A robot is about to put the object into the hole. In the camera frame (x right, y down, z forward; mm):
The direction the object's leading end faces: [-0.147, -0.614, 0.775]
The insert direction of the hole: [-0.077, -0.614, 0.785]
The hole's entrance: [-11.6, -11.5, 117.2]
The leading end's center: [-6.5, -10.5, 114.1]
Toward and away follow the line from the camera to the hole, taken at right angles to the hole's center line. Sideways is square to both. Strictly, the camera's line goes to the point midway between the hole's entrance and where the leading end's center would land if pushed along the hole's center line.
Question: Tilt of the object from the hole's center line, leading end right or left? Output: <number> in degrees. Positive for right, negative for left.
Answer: -4
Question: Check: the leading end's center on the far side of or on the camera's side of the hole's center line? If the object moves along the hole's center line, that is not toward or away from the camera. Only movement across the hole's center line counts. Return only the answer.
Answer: Camera's side
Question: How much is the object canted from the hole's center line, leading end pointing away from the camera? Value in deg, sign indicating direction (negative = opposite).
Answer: 0
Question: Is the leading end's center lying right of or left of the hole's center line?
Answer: Right
